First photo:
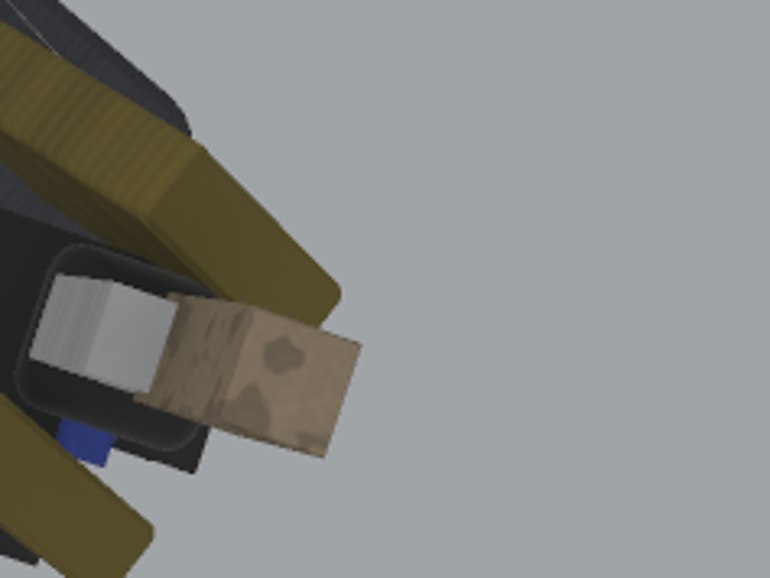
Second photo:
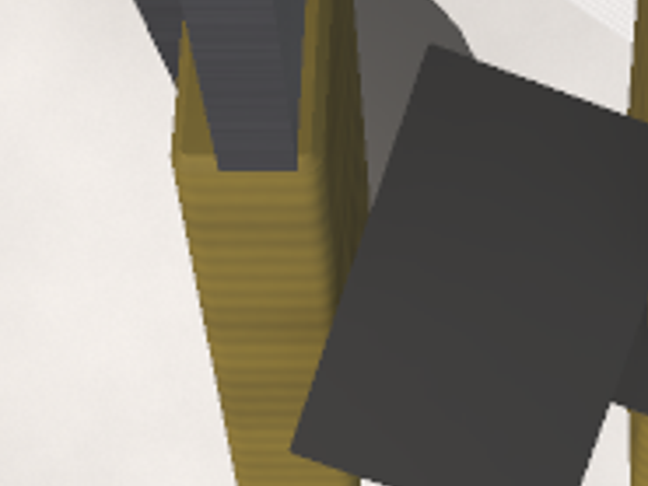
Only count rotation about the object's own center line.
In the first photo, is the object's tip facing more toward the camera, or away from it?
Toward
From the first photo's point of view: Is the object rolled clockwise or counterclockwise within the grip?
Counterclockwise
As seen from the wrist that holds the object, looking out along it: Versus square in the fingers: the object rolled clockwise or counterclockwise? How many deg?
Clockwise, 20°
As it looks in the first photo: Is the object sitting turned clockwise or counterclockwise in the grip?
Counterclockwise
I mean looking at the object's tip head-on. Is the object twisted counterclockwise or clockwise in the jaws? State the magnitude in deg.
Counterclockwise, 20°
